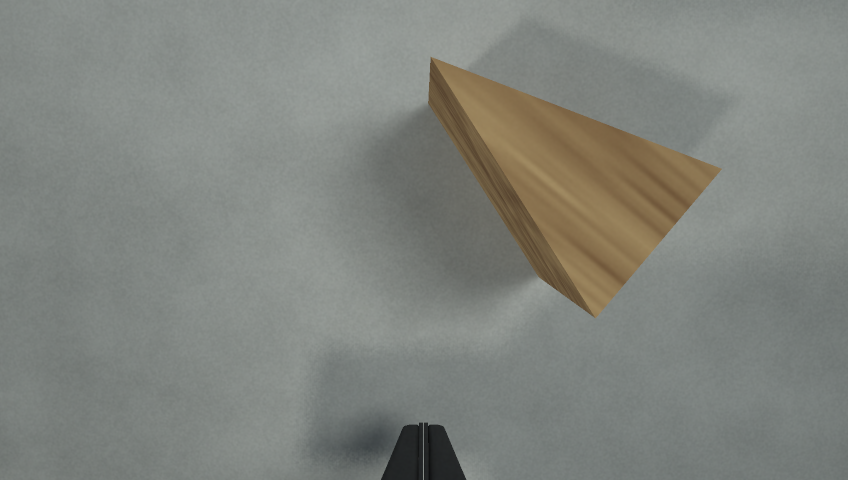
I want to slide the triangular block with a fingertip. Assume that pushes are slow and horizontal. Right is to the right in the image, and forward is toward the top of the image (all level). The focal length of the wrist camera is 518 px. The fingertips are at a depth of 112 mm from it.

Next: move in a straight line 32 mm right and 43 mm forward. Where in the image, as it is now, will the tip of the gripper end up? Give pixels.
[577, 236]

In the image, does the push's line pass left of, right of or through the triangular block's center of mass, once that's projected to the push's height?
Right of it

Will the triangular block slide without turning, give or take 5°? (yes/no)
no

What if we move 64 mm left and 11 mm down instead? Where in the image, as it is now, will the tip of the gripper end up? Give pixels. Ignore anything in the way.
[151, 411]

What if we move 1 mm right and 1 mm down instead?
[428, 432]
